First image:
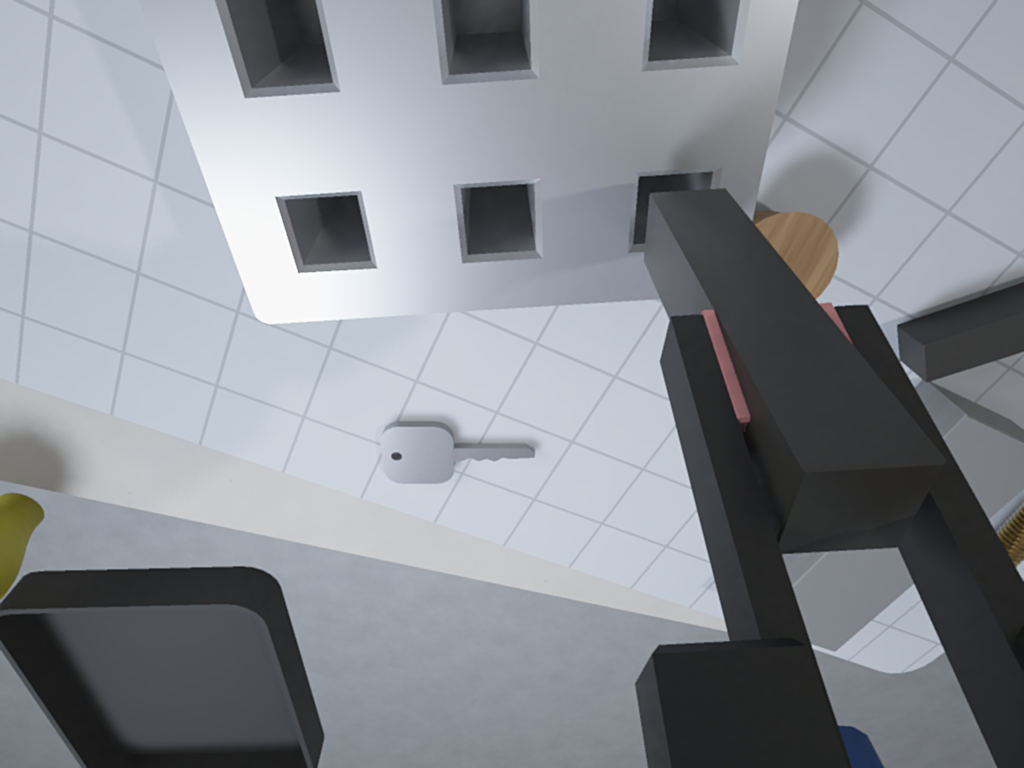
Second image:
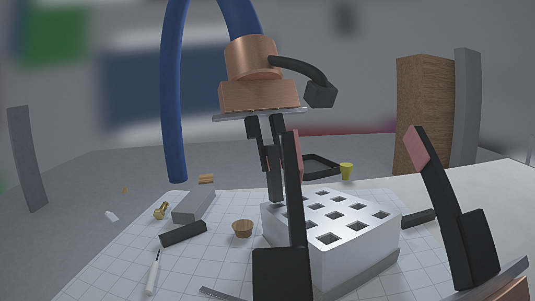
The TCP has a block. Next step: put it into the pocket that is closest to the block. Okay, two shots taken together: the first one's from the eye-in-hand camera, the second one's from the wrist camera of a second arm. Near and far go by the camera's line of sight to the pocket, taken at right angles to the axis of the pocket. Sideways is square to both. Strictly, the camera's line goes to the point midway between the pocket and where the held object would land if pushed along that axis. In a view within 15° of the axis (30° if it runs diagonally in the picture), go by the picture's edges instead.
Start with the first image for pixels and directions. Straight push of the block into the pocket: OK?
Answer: Yes. It's lined up and straight, so slide it straight in.
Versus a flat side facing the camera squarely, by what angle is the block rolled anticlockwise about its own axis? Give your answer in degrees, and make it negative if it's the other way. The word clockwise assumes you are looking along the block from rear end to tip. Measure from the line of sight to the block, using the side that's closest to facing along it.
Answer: -33.2
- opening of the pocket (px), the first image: [673, 211]
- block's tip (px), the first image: [682, 225]
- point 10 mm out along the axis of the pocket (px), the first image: [685, 232]
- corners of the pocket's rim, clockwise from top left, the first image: [639, 178], [715, 173], [704, 242], [634, 247]
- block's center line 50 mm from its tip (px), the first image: [774, 379]
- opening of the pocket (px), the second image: [276, 205]
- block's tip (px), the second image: [276, 200]
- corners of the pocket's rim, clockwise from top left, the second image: [269, 205], [279, 202], [284, 205], [274, 208]
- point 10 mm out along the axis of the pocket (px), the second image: [276, 198]
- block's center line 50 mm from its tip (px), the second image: [272, 163]
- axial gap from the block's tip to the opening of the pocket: 7 mm
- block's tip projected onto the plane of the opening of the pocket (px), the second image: [276, 205]
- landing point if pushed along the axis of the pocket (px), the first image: [674, 211]
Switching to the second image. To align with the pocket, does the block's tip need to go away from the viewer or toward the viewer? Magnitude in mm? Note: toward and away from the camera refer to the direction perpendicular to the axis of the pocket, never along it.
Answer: 0 mm
